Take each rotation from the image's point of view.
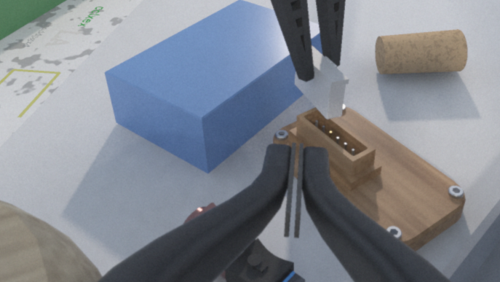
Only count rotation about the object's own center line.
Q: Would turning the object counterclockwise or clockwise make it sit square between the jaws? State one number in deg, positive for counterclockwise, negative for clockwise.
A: +15.6

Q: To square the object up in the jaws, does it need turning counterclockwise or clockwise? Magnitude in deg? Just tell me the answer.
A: 15.6° counterclockwise
